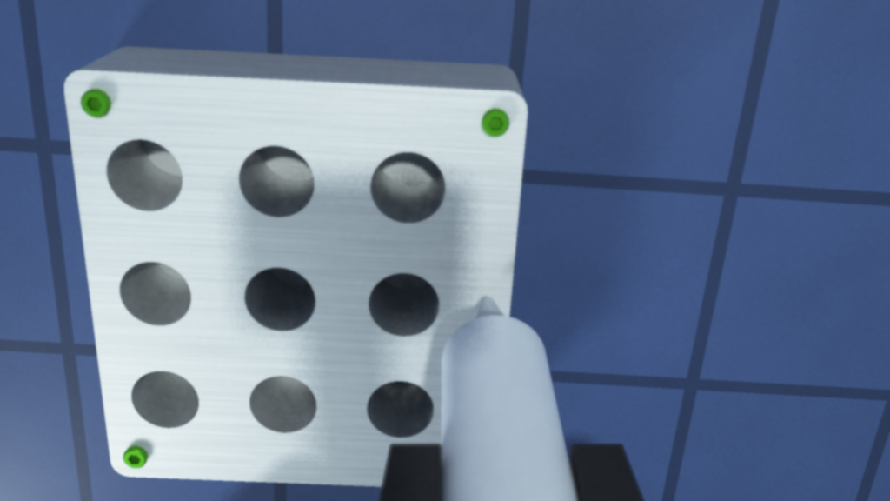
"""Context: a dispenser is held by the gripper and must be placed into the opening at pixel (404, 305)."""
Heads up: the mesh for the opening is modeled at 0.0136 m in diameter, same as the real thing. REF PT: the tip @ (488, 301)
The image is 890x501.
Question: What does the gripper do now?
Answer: Move the dispenser 15.9 mm left and 2.3 mm farther from the camera. Then push it straight in.
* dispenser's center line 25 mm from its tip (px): (495, 371)
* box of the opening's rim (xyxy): [368, 273, 439, 336]
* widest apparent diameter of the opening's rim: 71 px
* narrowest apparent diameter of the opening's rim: 63 px
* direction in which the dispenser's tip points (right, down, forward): [0.00, -0.40, 0.92]
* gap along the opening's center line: 3.2 mm
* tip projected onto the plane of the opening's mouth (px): (487, 294)
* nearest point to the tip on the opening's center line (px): (403, 312)
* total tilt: 0°
